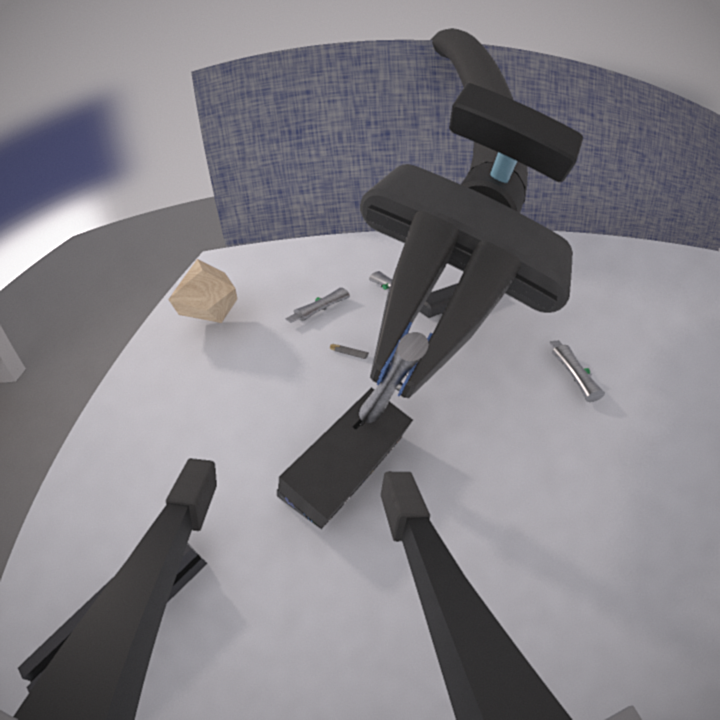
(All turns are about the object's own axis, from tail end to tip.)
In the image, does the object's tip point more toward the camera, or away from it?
away
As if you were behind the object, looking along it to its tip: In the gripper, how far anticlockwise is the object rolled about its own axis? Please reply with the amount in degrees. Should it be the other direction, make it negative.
-9
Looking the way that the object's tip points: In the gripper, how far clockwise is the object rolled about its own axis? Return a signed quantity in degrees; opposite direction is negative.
9
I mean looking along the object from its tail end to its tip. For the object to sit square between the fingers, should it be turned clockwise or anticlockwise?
anticlockwise
